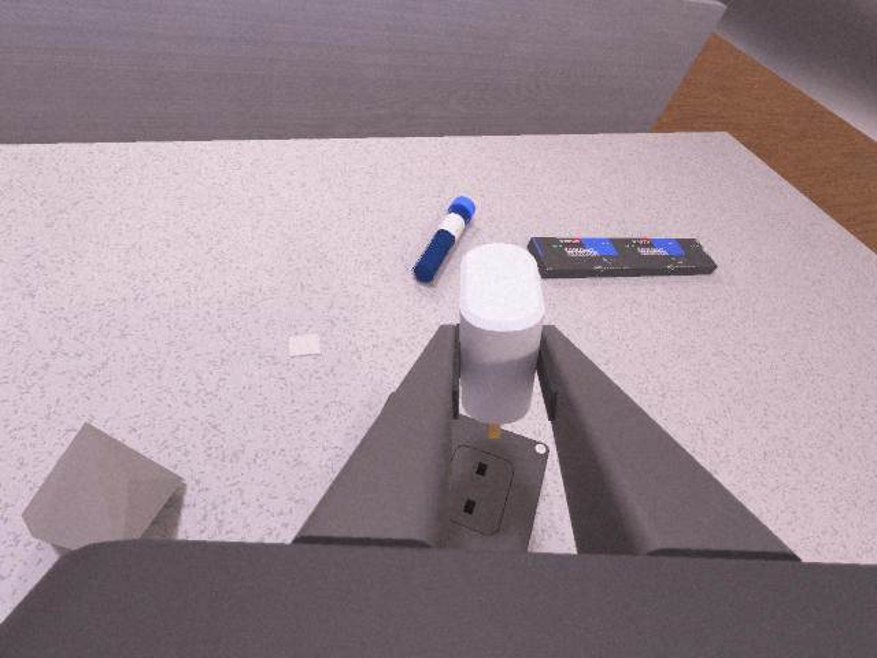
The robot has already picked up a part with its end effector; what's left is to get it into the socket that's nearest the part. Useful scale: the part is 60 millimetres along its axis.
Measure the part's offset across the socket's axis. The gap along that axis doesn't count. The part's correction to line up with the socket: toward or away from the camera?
Away
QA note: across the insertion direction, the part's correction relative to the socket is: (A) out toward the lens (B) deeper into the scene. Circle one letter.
B
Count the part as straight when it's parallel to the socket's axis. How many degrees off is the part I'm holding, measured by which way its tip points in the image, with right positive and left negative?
8°
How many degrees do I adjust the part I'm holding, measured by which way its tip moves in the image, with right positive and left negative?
-8°
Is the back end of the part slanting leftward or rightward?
It slants leftward.
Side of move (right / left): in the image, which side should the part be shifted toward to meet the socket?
Right
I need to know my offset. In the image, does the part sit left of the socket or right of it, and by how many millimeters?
Left of it, 2.9 mm
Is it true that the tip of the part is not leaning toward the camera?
No
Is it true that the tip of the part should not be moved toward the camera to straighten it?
Yes
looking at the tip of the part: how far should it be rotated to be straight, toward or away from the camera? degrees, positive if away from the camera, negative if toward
+4°
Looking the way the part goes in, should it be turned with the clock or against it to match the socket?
With it
